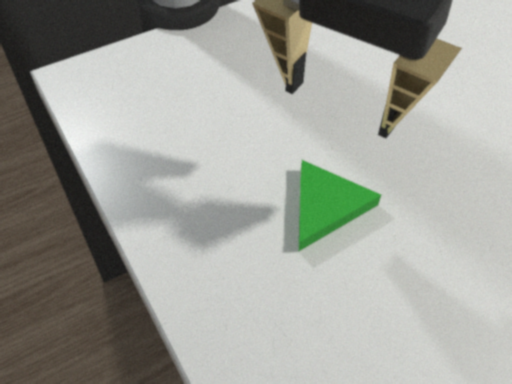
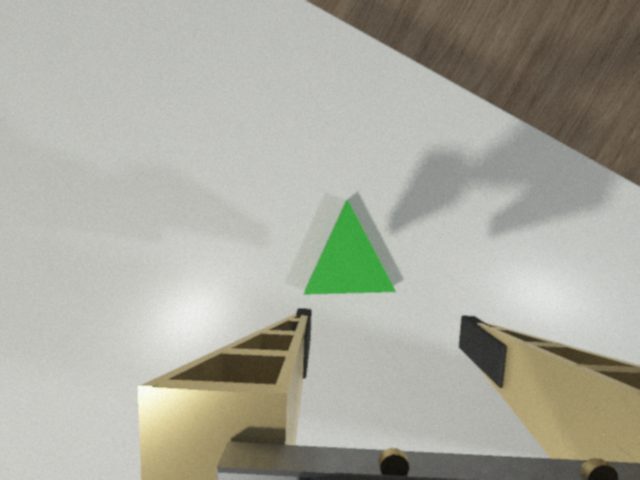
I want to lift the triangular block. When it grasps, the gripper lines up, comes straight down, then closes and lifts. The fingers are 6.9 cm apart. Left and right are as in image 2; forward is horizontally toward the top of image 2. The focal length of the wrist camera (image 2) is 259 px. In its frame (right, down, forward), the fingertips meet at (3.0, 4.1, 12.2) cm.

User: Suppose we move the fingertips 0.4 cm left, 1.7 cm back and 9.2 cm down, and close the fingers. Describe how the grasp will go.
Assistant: A finger hits the triangular block on the way in.

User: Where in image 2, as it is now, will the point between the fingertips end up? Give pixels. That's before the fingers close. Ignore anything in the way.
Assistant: (353, 300)

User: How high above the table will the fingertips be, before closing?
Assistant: 0.6 cm
